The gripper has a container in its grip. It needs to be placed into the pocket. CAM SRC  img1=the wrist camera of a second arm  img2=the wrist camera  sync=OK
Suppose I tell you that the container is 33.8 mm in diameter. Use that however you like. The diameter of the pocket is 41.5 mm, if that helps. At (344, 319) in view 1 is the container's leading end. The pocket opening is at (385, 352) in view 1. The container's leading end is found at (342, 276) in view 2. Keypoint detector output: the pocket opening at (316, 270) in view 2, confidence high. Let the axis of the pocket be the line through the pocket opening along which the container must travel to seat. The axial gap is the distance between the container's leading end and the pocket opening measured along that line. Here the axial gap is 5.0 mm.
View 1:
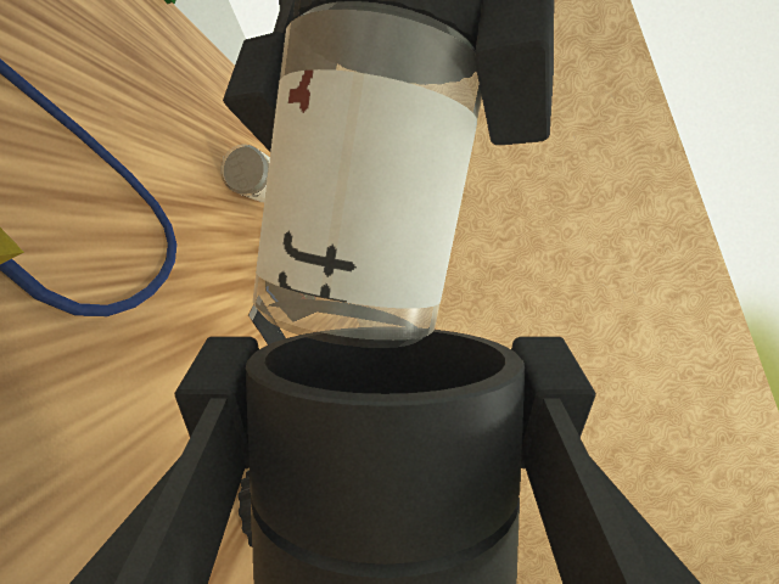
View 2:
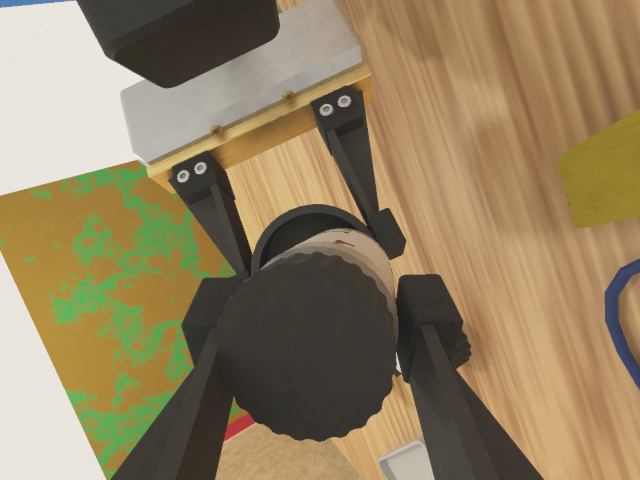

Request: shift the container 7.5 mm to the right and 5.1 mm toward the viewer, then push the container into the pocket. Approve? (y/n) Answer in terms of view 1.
No. Swing the container's back end 10 deg to the left and 4 deg away from the viewer, pivoting on its leading end. Then make that move, and slide it straight in.
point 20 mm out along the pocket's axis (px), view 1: (385, 239)
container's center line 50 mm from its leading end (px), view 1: (391, 35)
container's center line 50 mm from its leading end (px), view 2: (312, 332)
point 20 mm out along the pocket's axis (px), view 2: (316, 283)
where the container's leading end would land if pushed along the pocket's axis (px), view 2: (341, 273)
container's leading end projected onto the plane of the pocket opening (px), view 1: (344, 346)
